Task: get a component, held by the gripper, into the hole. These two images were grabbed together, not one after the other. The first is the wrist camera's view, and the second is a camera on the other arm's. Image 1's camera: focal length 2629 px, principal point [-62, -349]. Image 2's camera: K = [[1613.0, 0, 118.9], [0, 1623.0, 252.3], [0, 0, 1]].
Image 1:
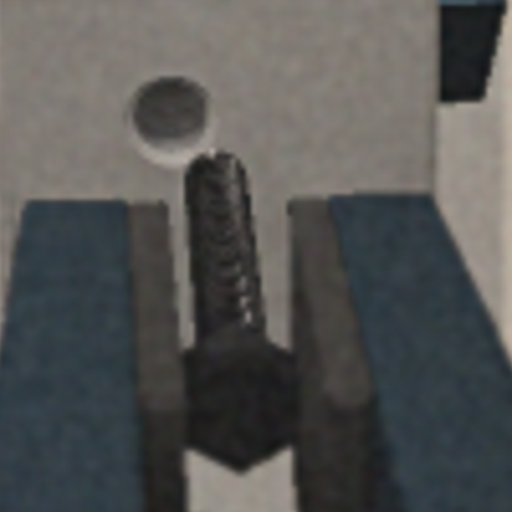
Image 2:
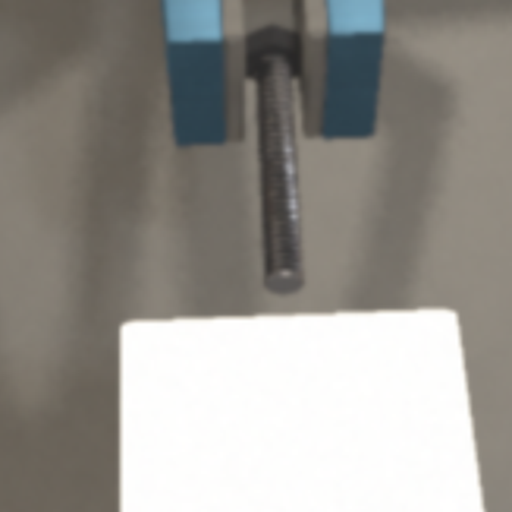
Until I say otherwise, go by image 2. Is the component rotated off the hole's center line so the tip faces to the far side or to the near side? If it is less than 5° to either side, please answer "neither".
neither
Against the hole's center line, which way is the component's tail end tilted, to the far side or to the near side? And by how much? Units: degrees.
0°
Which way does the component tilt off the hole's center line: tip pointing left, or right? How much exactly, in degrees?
left, 1°
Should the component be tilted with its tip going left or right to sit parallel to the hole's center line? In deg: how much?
right, 1°
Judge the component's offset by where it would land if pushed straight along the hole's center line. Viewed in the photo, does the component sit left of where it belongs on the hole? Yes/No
Yes
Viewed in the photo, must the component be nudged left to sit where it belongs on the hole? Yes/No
No
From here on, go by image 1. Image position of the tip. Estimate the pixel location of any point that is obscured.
[215, 178]
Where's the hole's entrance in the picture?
[171, 121]
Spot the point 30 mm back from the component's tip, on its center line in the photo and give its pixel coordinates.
[238, 413]
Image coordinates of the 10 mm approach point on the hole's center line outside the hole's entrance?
[177, 181]
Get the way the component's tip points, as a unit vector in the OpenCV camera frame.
[0.06, -0.20, 0.98]
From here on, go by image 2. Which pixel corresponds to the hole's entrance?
[315, 365]
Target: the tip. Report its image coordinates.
[284, 285]
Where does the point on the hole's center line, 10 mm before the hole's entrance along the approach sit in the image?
[308, 274]
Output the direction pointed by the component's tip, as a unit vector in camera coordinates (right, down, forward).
[-0.01, 0.84, -0.55]
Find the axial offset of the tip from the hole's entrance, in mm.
9.0 mm
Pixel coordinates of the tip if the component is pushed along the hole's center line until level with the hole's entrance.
[290, 367]
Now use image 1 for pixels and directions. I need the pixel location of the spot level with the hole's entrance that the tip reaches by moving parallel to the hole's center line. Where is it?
[207, 124]
